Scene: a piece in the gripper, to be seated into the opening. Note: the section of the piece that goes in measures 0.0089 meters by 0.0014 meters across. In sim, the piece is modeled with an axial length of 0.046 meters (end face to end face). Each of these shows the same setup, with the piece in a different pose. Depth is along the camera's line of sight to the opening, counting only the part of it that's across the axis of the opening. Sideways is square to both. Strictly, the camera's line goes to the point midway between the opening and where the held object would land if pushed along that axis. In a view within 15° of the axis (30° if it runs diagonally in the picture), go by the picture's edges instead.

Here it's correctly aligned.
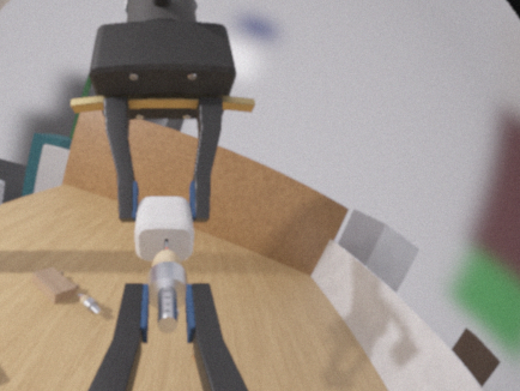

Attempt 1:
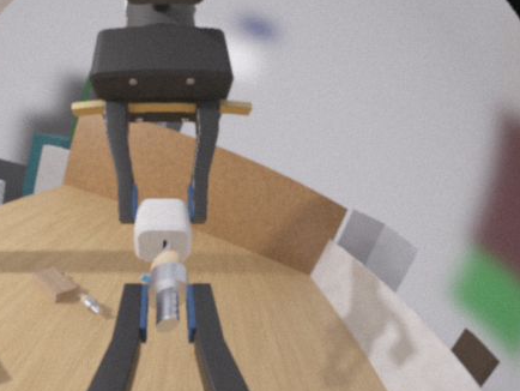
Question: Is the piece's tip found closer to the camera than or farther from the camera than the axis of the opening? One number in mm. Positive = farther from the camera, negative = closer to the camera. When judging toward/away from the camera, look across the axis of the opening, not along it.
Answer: -3
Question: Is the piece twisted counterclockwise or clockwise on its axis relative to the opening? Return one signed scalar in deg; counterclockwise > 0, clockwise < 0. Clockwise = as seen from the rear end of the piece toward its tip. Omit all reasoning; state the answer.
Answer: -31
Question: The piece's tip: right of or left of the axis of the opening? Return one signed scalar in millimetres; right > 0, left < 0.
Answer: 1
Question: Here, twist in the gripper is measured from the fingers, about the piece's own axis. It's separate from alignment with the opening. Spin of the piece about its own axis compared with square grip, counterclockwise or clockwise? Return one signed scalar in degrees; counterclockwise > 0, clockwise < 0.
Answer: -31
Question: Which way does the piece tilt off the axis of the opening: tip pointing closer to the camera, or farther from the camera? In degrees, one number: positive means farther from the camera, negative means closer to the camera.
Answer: 0
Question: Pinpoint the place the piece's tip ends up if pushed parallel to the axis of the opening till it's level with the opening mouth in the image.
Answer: (166, 241)

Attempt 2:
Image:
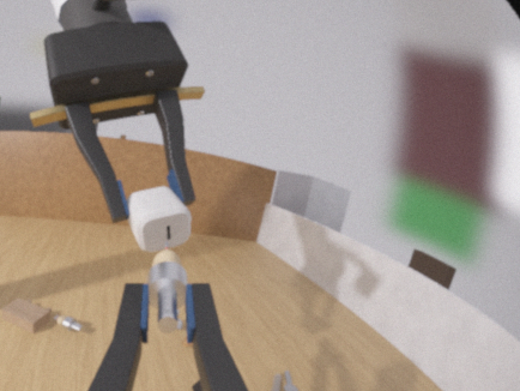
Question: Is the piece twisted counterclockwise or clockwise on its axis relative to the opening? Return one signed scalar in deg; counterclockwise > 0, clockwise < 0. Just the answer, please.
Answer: -3
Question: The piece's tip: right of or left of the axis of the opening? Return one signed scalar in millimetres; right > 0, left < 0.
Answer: -5
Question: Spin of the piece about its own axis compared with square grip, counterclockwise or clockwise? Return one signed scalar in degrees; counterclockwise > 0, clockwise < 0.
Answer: 0
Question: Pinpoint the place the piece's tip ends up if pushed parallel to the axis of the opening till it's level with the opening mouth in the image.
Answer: (159, 236)

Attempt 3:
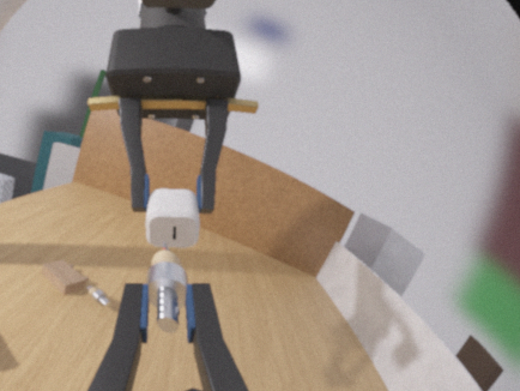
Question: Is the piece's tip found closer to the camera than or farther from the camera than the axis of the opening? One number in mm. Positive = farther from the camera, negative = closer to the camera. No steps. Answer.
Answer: -3
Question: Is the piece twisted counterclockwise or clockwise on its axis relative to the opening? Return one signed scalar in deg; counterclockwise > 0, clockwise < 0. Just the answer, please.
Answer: 23
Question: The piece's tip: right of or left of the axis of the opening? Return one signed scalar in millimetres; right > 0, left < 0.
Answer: -4
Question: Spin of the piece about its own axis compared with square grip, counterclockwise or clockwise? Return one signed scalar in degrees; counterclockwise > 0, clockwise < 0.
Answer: 23
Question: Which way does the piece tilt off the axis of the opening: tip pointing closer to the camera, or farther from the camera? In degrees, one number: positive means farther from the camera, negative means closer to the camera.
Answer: 0
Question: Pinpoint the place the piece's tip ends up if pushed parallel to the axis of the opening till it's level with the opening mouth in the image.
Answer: (167, 228)

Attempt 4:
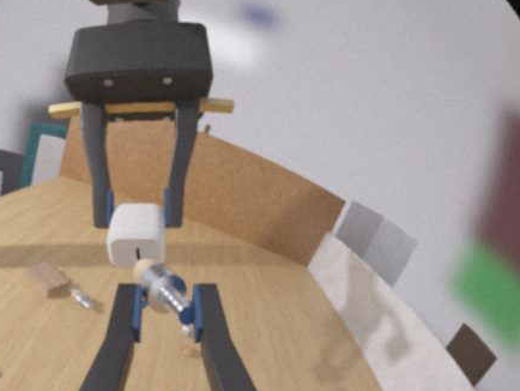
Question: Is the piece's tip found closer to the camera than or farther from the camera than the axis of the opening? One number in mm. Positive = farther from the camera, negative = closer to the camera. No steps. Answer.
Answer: 0
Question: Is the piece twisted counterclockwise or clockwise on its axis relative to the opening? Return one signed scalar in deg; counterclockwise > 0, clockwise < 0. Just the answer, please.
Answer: 26
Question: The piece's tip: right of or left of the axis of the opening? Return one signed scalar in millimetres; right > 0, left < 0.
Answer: 0
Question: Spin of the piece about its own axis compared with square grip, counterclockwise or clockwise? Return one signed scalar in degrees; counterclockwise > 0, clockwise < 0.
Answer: 30
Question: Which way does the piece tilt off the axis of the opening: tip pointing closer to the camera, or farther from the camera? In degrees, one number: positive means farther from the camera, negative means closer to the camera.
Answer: 18
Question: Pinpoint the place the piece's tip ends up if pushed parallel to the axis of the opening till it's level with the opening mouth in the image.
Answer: (138, 254)

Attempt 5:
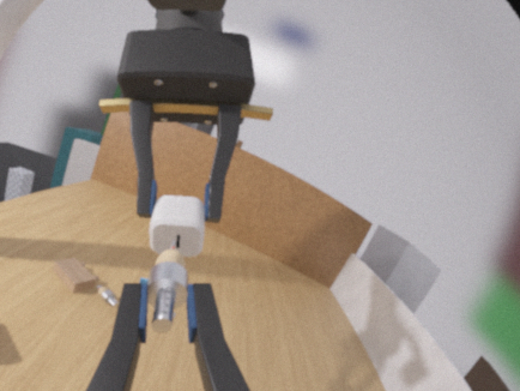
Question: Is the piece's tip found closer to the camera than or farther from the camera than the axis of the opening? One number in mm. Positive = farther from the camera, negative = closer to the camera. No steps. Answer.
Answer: -6
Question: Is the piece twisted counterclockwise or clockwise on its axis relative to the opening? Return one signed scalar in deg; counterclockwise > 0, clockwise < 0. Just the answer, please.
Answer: -11
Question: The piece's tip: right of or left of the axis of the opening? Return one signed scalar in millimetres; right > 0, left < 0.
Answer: -3
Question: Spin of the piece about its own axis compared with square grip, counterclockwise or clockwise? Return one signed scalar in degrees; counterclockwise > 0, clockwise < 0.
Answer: -11
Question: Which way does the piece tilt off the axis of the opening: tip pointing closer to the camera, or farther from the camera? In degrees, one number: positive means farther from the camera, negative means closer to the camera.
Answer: -2
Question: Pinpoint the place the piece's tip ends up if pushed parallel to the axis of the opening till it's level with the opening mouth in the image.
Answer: (174, 232)

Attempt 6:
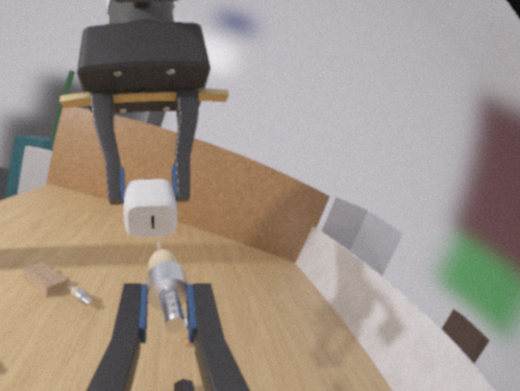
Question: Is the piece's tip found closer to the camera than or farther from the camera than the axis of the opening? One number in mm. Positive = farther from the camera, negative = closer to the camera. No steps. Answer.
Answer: 0
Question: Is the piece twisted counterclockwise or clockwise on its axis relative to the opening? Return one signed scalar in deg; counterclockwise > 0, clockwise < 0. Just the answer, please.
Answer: 0
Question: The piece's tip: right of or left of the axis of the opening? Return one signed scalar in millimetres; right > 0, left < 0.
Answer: 2
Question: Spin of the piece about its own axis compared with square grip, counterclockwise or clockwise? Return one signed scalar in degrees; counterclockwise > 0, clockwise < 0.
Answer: 0
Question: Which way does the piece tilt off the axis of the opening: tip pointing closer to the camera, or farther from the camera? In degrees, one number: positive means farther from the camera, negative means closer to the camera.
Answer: -1
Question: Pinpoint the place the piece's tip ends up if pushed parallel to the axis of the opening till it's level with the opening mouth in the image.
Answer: (156, 222)
